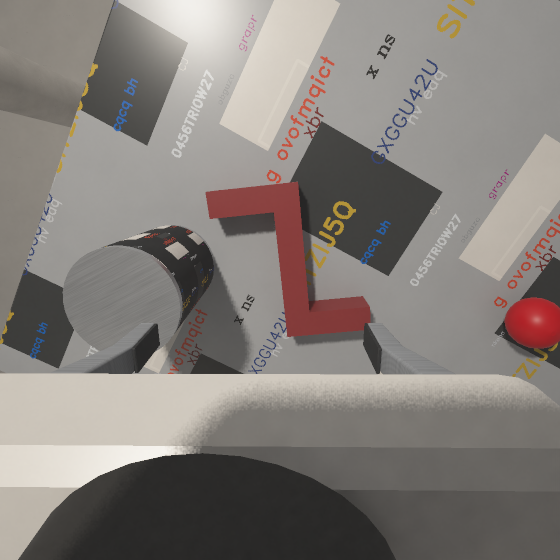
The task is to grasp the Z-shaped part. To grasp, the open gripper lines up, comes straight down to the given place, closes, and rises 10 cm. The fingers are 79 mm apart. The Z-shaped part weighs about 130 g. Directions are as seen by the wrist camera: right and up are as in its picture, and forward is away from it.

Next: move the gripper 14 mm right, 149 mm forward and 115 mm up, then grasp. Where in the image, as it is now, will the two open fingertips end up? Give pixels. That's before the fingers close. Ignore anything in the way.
[239, 165] and [336, 164]

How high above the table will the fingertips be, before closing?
16 mm

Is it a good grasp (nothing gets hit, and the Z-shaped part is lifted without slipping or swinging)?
No.
